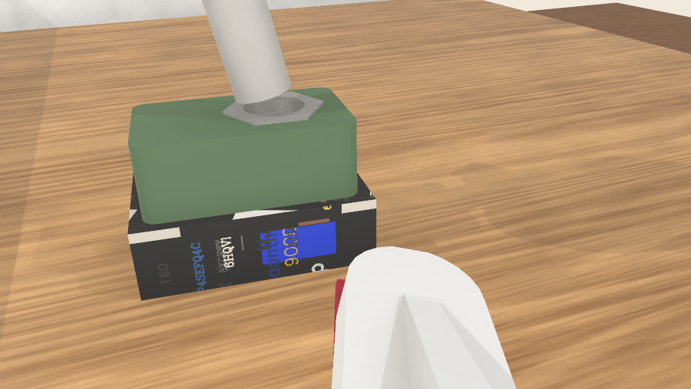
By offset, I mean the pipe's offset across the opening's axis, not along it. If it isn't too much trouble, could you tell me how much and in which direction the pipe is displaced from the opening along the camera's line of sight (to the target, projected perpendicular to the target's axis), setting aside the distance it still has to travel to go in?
5 mm toward the camera
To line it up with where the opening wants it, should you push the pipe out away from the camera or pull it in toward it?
Push out
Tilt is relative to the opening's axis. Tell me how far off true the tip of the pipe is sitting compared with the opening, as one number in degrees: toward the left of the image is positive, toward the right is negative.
-13°
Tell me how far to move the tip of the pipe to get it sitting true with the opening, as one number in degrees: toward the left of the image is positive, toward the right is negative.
13°
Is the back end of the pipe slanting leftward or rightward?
It slants leftward.
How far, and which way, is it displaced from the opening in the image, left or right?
4 mm left
